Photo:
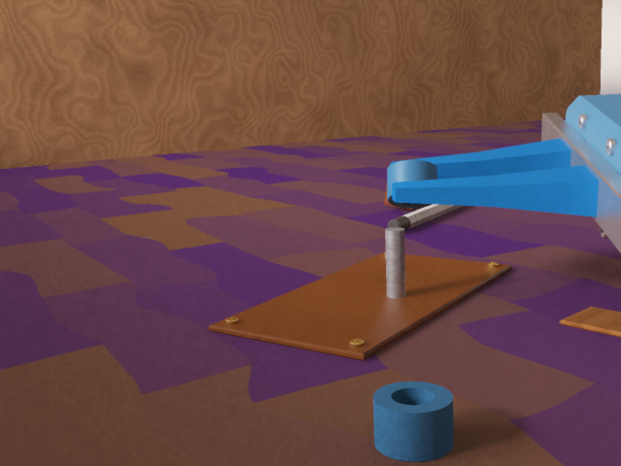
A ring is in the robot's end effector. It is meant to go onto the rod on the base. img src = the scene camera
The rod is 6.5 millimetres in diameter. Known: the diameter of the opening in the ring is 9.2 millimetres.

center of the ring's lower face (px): (412, 200)
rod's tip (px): (394, 229)
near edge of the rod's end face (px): (394, 231)
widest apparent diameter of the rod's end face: 19 px
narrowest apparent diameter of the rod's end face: 4 px
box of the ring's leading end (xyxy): [387, 190, 438, 208]
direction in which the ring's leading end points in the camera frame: [-0.02, 0.95, -0.33]
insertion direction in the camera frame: [0.04, 0.98, 0.18]
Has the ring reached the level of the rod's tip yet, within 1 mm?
no
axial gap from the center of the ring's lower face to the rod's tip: 10.3 mm
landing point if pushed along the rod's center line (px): (413, 230)
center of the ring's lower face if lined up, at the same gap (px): (394, 199)
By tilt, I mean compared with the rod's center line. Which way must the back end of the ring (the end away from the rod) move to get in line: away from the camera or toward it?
Toward it
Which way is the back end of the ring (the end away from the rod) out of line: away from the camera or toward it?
Away from the camera
